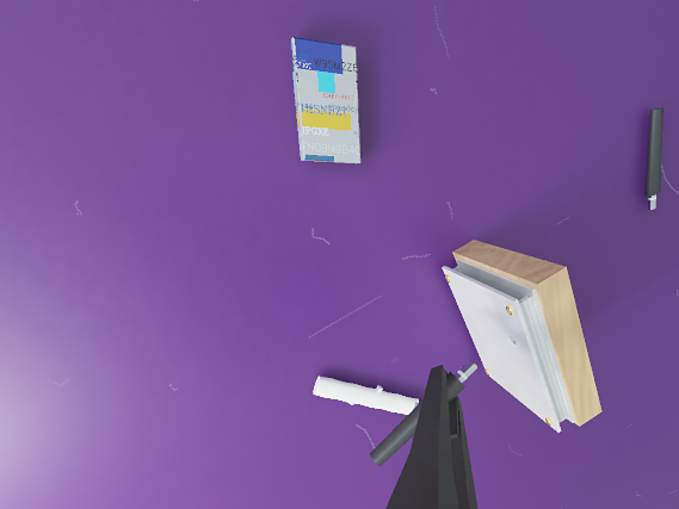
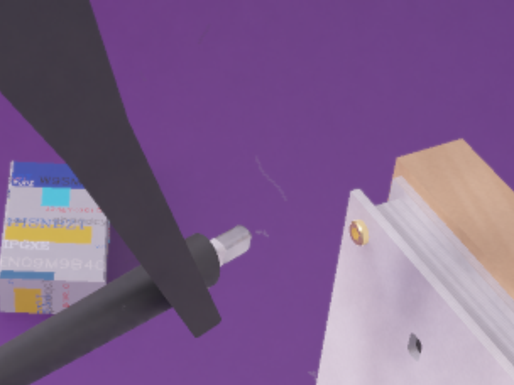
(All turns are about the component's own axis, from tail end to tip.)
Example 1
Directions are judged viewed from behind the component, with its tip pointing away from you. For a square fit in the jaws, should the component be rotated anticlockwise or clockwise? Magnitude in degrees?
Anticlockwise, 4°
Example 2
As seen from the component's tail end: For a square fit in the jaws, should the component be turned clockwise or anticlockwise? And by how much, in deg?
Anticlockwise, 4°
